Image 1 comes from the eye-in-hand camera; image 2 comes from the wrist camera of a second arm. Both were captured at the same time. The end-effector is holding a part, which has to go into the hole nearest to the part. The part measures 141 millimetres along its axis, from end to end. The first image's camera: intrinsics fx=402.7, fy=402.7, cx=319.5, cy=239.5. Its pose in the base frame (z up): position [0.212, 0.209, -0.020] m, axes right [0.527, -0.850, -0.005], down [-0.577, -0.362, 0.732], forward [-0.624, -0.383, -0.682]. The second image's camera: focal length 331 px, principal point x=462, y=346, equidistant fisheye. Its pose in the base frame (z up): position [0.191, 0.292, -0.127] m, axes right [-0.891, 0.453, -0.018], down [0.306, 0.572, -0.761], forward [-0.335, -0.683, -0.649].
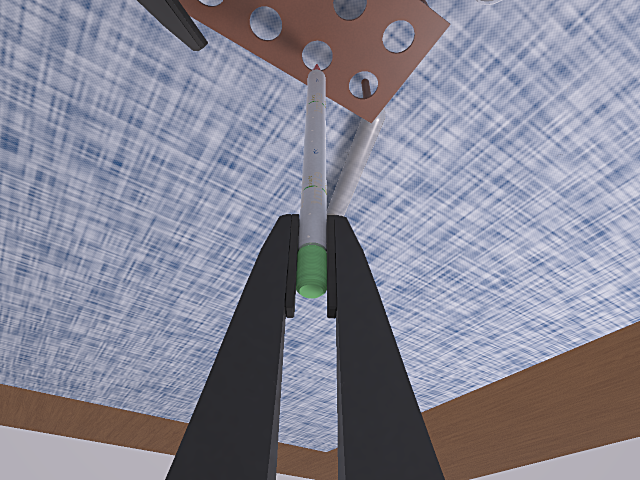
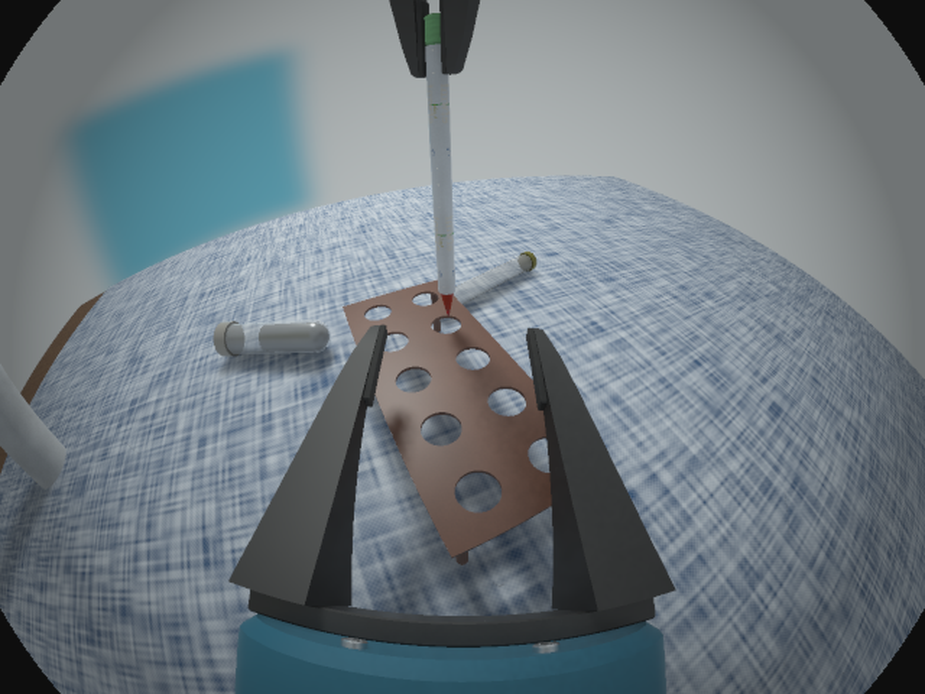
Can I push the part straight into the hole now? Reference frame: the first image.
Yes. It's lined up and straight, so slide it straight in.
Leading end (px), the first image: x=316, y=64
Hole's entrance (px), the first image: x=317, y=56
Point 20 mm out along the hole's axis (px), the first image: x=316, y=74
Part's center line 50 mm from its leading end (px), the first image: x=315, y=116
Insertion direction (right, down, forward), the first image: [0.00, -0.73, 0.68]
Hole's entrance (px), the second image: x=446, y=324
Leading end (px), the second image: x=448, y=315
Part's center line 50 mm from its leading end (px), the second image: x=443, y=222
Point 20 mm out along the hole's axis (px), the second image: x=444, y=291
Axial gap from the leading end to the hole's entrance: 4.3 mm
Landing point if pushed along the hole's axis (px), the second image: x=448, y=322
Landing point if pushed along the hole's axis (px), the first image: x=316, y=61

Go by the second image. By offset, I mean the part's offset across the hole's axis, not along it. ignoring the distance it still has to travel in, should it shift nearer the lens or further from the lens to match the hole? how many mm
nearer the lens, 1.7 mm

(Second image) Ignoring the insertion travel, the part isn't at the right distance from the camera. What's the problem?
It's too far from the camera.
